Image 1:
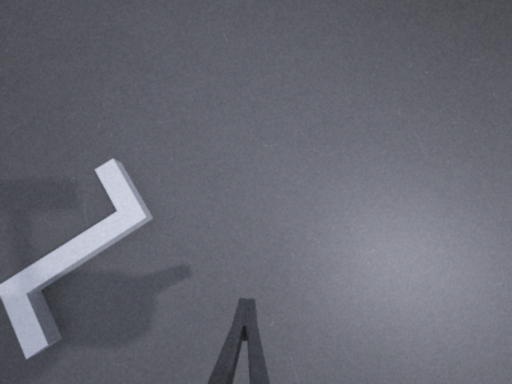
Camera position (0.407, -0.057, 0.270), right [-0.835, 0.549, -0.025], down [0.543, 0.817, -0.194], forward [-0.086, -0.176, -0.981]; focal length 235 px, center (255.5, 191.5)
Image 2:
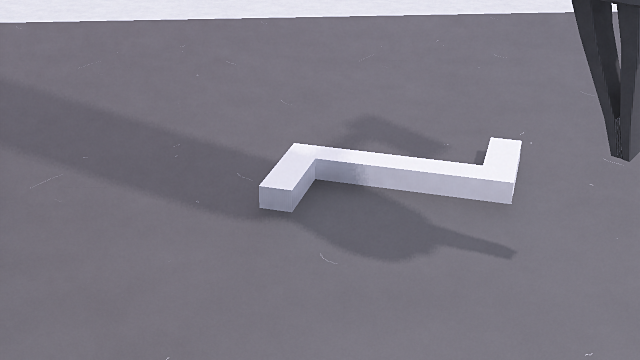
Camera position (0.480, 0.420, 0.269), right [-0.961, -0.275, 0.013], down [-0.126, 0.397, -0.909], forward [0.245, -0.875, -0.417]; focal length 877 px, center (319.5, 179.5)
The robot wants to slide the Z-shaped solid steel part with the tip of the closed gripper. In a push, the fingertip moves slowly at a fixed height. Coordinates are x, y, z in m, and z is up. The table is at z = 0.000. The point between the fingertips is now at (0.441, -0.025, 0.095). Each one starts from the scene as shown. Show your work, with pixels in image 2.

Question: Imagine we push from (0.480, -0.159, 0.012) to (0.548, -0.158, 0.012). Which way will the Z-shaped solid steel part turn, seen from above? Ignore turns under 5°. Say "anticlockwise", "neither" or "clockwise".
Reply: Center of mass: (398, 172)
Path: (543, 185) to (445, 173)
Looking along the push, its line passes 0.002 m right of the center of mass.
That leaves almost no lever to turn it.
Answer: neither

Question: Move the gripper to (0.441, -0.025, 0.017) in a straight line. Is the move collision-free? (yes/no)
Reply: Path of the gripper's tip: (626, 152) to (603, 282)
Height above the table: 0.095 m to 0.017 m
Nothing is in the way.
Answer: yes

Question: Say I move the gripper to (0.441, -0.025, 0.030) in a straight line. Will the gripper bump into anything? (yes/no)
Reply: Path of the gripper's tip: (626, 152) to (607, 261)
Height above the table: 0.095 m to 0.030 m
Nothing is in the way.
Answer: no

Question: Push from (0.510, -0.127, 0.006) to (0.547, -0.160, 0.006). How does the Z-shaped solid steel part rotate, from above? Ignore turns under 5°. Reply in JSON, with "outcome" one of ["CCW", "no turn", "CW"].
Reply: Center of mass: (398, 172)
Path: (494, 205) to (446, 179)
Looking along the push, its line passes 0.025 m right of the center of mass.
Pushing on the right turns it counterclockwise.
Answer: {"outcome": "CCW"}

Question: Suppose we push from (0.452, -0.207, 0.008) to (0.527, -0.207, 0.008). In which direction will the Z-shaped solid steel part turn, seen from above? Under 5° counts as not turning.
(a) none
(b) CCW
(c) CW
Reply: Center of mass: (398, 172)
Path: (584, 168) to (481, 156)
Looking along the push, its line passes 0.050 m right of the center of mass.
Pushing on the right turns it counterclockwise.
Answer: b

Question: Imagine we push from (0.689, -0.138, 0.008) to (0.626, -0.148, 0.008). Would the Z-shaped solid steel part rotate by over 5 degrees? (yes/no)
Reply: Center of mass: (398, 172)
Path: (251, 164) to (337, 169)
Looking along the push, its line passes 0.001 m right of the center of mass.
That leaves almost no lever to turn it.
Answer: no

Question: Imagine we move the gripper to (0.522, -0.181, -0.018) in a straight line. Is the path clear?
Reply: Path of the gripper's tip: (626, 152) to (481, 201)
Height above the table: 0.095 m to -0.018 m
After 0.153 m, a finger hits the Z-shaped solid steel part at (510, 184).
Answer: No.

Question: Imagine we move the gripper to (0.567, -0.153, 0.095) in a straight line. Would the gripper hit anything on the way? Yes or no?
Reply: Path of the gripper's tip: (626, 152) to (426, 60)
Height above the table: 0.095 m to 0.095 m
Nothing is in the way.
Answer: No
